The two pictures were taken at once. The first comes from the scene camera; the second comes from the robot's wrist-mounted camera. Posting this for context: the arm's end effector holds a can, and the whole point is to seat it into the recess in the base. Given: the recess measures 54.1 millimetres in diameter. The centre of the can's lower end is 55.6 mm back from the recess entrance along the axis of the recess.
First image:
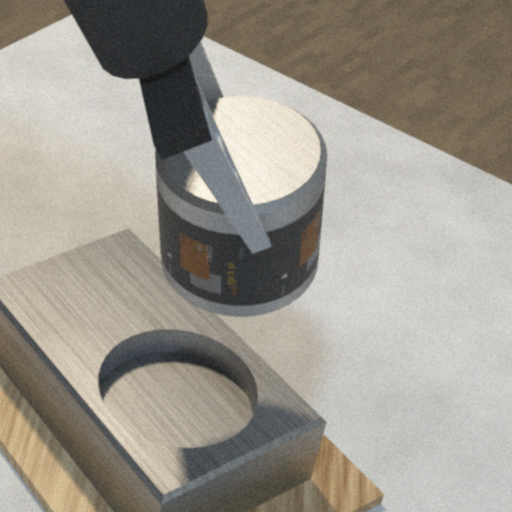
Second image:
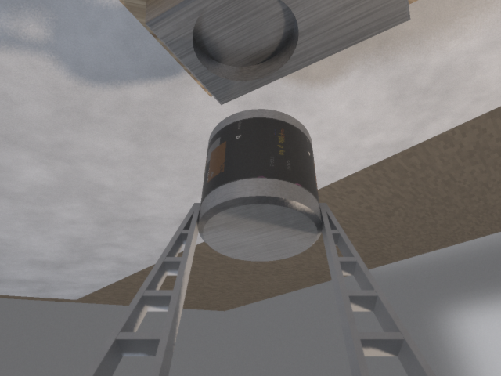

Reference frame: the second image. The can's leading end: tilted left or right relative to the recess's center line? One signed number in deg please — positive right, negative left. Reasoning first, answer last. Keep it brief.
Leading end at (260, 146)
30 mm back along its center line: (260, 198)
If it were straight, that would be at (268, 203)
The difference has a component of 7.5 px left
At about 2.36 px/mm, that's 7.5 / 2.36 = 3.2 mm
Its rear end leans asin(3.2 / 30) = 6° that way, so its leading end points right
So: 6
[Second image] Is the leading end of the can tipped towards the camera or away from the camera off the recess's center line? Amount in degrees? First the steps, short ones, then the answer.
If it were straight, the can would be seen about 55° from end-on
It's seen about 46° from end-on
Its rear end leans 55 - 46 = 9° towards the camera, so its leading end points away from the camera
So: away, 9 deg
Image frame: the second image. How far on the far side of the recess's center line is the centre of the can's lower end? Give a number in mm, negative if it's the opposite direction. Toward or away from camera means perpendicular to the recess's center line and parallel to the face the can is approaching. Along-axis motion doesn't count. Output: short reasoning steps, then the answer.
The second image: leading end at (260, 146), recess at (246, 41)
The first image: leading end at (238, 259), recess at (177, 385)
Let g be the gap along the axis, d the offset away from the second image's camera, and s the offset to the right in the second image
s ≈ -0.8 mm
In the second image it looks 45.6 mm out along the axis: 0.64 g + 0.77 d = 45.6
In the first image it looks 12.6 mm across the axis (right is positive): 0.93 d - 0.37 s = 12.6
Solving: g = 55.3 mm, d = 13.2 mm
So: 13.2
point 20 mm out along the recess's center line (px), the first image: (184, 343)
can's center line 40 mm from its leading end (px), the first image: (239, 168)
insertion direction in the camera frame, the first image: [-0.02, 0.78, 0.62]
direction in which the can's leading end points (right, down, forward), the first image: [0.13, 0.69, 0.72]
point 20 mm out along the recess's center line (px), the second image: (250, 70)
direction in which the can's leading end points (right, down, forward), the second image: [0.00, -0.80, 0.60]
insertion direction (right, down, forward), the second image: [-0.12, -0.88, 0.47]
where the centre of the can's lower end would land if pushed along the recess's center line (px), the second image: (247, 62)
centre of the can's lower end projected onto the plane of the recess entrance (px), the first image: (215, 383)
